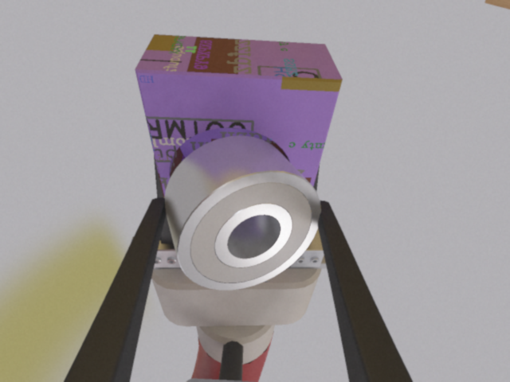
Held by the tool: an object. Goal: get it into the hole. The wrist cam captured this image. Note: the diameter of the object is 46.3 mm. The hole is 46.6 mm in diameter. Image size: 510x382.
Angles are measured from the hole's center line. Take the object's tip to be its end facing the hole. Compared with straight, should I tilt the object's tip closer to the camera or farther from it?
Closer to the camera.
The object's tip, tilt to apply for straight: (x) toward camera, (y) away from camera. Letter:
x
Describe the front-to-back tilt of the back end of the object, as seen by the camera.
Leaning toward the camera
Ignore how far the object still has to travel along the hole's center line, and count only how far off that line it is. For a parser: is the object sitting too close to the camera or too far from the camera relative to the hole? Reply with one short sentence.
It is too close to the camera.
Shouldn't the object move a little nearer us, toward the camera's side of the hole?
No
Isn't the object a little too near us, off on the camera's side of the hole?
Yes
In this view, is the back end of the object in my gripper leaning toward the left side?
No
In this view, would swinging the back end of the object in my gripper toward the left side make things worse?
No
